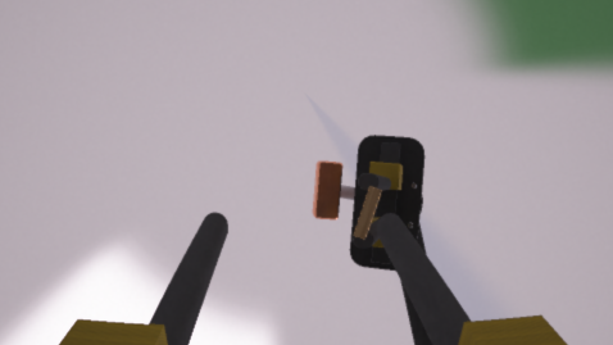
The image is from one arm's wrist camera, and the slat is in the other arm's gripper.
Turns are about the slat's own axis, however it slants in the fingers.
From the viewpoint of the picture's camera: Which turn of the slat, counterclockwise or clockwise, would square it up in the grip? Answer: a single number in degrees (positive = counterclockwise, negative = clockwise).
+13
